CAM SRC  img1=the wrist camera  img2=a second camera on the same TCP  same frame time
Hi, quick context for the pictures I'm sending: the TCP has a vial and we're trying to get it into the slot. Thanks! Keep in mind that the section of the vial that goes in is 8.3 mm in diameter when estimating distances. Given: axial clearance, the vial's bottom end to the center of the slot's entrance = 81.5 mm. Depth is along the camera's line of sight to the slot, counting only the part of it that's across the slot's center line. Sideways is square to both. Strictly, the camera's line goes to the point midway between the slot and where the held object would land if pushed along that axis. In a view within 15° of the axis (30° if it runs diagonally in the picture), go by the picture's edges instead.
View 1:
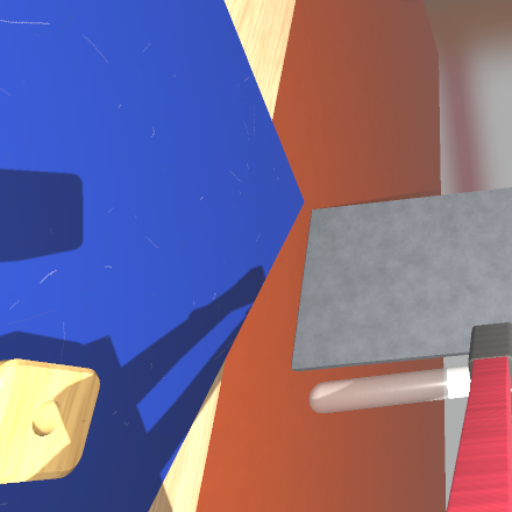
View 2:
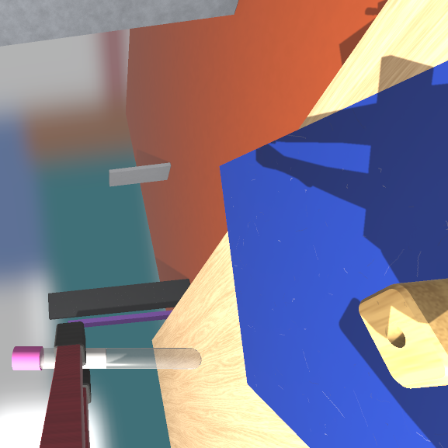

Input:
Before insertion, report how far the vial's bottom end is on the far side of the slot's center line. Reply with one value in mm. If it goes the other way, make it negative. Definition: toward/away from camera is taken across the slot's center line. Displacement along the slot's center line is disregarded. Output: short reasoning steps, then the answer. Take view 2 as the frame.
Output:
View 2: leading end at [201, 358], slot at [395, 335]
View 1: leading end at [310, 399], slot at [47, 418]
Let g be the gap along the axis, d the offset away from view 2's camera, and s the offset downward in view 2
s ≈ 1.6 mm
In view 2 it looks 64.1 mm out along the axis: 0.8 g + 0.6 d = 64.1
In view 1 it looks 1.7 mm across the axis (down is positive): -0.97 d - 0.24 s = 1.7
Solving: g = 81.7 mm, d = -2.1 mm
Answer: -2.1
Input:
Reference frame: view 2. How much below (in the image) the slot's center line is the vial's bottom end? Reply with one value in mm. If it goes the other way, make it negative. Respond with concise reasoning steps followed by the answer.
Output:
Leading end at [201, 358], slot at [395, 335]
Gap along the axis ≈ 81.5 mm
Pushed straight in, it lands at [400, 339]
Its miss has a component of 4.5 px toward the bottom of the picture
Scale that way ≈ 2.78 px/mm
Offset = 4.5 / 2.78 = 1.6 mm
Answer: 1.6
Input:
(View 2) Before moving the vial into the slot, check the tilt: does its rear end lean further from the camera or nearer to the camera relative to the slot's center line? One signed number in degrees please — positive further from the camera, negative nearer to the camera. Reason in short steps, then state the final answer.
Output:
If it were straight, the vial would be seen about 76° from end-on
It's seen about 78° from end-on
Its rear end leans 78 - 76 = 2° further from the camera, so its leading end points nearer to the camera
Answer: 2
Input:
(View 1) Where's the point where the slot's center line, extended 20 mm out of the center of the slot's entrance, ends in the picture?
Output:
[111, 411]
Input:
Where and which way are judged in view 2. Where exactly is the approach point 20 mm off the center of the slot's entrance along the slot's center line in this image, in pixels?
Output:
[346, 340]
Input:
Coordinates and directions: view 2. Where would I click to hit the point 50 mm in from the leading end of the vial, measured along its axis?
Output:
[82, 358]
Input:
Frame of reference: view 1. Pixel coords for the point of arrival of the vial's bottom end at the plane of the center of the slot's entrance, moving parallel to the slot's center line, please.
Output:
[39, 425]
